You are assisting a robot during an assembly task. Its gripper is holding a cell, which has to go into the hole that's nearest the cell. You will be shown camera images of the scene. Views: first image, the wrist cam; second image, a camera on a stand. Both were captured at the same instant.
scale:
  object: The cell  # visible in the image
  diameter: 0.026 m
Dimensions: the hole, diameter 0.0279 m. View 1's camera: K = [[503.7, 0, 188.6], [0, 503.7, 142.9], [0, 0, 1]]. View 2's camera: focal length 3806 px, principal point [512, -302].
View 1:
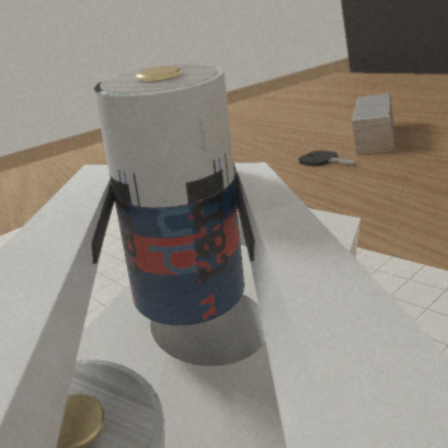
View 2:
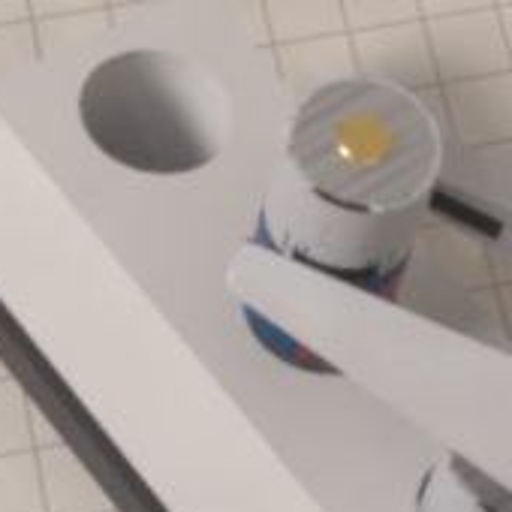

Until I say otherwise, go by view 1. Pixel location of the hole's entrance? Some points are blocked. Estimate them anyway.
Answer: [209, 321]
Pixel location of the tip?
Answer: [188, 288]
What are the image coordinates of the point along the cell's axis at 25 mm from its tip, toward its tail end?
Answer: [174, 190]
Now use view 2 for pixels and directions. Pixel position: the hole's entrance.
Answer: [321, 307]
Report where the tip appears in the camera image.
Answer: [316, 295]
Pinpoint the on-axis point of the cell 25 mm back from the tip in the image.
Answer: [339, 221]
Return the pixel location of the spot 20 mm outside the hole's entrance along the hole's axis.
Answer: [345, 239]
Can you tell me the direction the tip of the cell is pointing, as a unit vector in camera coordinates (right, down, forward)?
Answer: [-0.19, 0.62, 0.76]
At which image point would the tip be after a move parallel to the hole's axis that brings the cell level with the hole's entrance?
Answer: [305, 324]
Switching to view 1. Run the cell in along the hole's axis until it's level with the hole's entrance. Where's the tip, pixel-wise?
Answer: [188, 320]
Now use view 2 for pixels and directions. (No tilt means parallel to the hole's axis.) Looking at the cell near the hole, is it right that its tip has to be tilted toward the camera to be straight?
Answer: Yes
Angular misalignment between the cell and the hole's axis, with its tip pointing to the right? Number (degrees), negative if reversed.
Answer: 1.2
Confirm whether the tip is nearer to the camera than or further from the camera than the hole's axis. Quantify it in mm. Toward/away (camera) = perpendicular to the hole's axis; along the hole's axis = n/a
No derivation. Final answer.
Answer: nearer, 5 mm
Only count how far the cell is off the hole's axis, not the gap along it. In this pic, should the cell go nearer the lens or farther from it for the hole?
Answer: Farther
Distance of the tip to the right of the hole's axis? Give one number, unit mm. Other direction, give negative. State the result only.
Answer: -2
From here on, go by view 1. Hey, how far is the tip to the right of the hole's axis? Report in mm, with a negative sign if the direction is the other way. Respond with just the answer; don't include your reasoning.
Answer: -5
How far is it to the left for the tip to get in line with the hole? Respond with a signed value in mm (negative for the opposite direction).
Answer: -5
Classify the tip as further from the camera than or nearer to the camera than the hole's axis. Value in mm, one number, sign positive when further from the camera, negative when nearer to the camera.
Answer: 1
